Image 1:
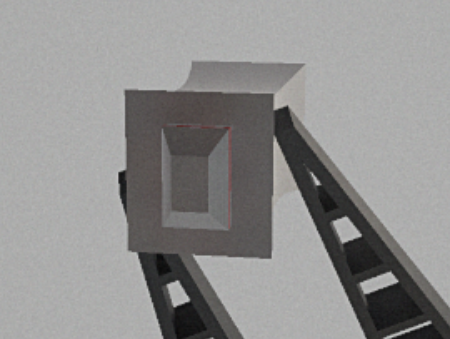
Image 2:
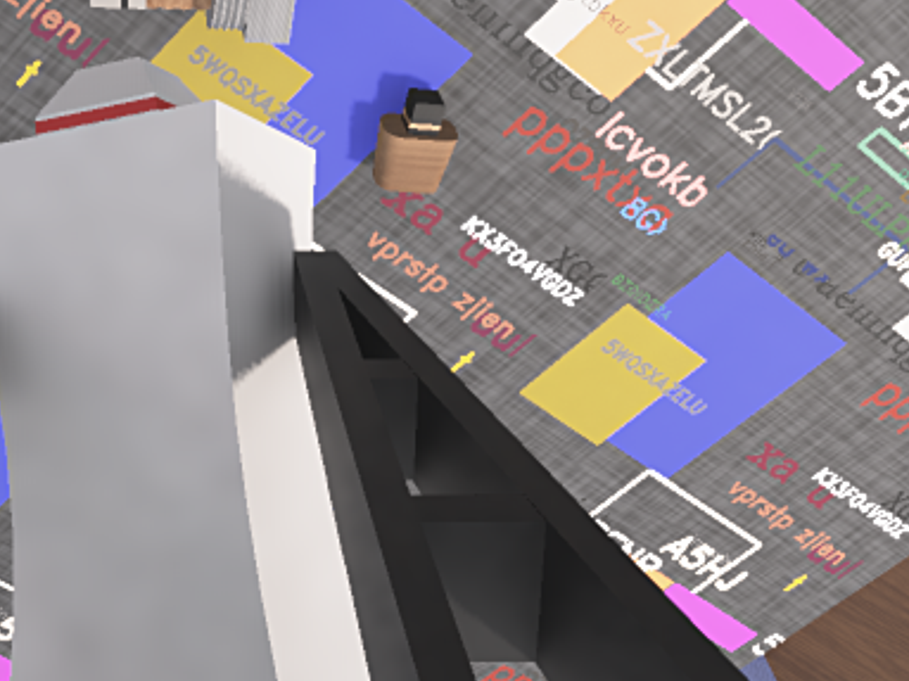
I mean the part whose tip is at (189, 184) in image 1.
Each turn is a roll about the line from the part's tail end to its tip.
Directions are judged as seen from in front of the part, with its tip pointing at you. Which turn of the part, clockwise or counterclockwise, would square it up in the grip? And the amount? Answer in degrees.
Counterclockwise, 22.8 degrees

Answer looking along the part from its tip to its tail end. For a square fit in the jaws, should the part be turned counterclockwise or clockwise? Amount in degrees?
Counterclockwise, 22.8 degrees

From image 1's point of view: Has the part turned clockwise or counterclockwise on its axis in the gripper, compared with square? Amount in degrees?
Clockwise, 22.8 degrees

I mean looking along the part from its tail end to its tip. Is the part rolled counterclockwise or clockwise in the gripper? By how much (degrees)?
Counterclockwise, 22.8 degrees
